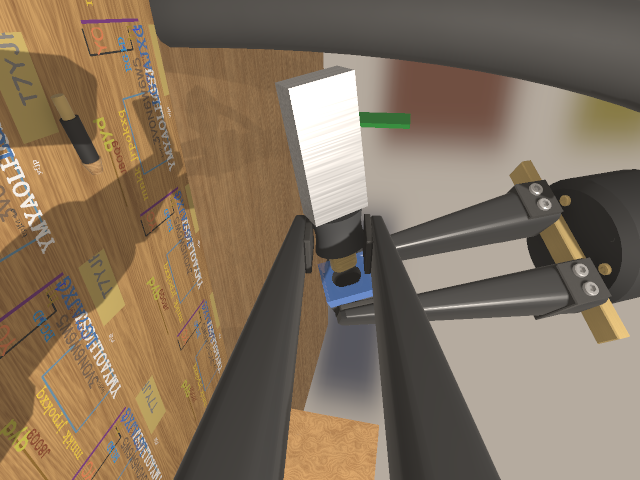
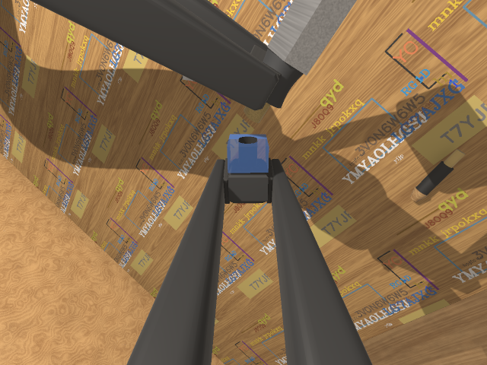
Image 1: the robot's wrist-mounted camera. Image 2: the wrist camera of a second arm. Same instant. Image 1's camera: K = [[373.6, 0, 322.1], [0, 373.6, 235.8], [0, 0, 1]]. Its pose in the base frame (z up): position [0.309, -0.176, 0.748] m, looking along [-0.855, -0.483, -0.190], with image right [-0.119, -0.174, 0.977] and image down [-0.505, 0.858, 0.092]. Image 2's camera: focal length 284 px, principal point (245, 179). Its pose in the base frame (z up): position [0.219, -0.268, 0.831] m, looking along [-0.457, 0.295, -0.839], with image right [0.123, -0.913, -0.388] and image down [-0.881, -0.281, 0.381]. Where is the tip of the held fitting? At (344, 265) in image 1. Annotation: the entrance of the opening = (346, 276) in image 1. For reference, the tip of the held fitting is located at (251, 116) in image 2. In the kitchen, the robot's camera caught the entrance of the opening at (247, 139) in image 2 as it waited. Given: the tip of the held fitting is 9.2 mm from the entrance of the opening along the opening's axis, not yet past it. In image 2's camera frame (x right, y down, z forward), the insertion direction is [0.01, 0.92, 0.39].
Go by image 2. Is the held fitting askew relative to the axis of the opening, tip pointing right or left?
Left
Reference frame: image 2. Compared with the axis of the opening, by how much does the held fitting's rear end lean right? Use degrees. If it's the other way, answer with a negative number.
31.2
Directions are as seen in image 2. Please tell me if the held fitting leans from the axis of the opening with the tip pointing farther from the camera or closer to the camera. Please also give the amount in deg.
7.4° farther
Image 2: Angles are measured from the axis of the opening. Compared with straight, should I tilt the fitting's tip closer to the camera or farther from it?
Closer to the camera.
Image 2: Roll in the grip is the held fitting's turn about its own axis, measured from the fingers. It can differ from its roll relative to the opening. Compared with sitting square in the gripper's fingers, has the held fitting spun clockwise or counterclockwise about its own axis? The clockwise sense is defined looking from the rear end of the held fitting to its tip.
Counterclockwise
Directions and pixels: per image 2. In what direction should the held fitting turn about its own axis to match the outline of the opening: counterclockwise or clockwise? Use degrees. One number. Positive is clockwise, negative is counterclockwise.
18.1
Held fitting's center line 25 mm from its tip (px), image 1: (334, 204)
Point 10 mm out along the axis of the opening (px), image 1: (343, 268)
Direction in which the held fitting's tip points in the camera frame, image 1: [0.15, 0.80, 0.57]
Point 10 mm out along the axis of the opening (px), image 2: (247, 114)
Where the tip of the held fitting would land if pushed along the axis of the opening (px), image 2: (251, 140)
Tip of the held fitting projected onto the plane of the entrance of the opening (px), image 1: (347, 272)
